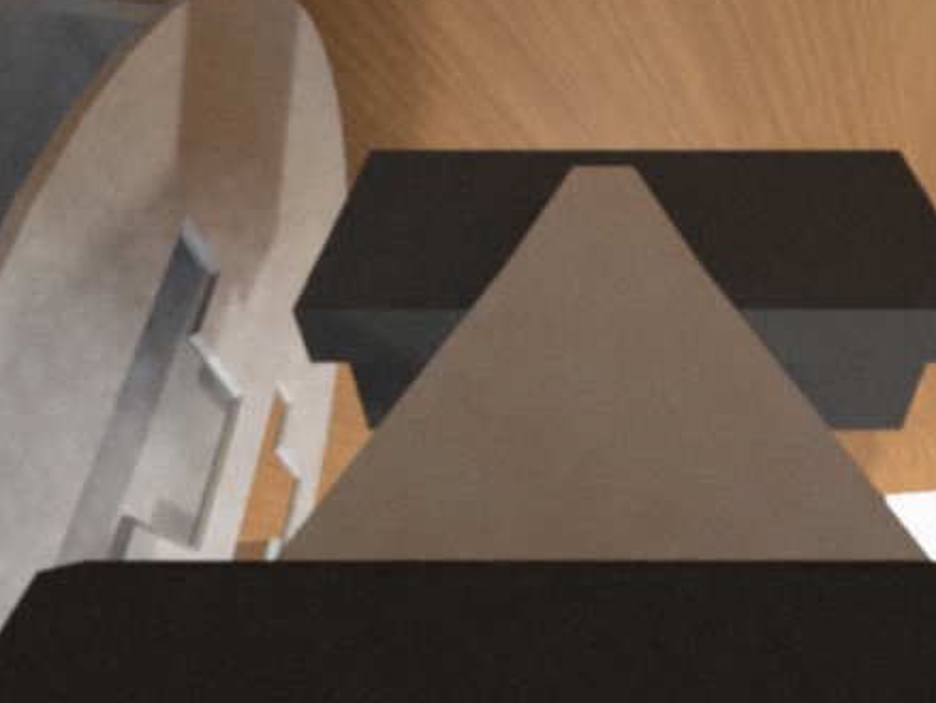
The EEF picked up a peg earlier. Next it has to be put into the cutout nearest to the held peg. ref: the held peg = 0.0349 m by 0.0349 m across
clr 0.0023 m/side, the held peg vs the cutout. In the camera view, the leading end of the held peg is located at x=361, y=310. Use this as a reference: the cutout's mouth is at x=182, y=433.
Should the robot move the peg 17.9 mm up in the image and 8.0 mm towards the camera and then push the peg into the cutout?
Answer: No. That move goes the wrong way. Swing the peg's back end 4 degrees down in the image and 10 degrees away from the camera, pivoting on its leading end. Twist it 21 degrees counterclockwise, as seen from its back end. Shift the peg 17.9 mm down in the image and 8.0 mm towards the camera. Then push it straight in.
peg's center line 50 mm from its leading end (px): x=696, y=310
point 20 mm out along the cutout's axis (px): x=343, y=441
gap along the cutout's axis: 18.5 mm
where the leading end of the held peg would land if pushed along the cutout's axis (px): x=230, y=300
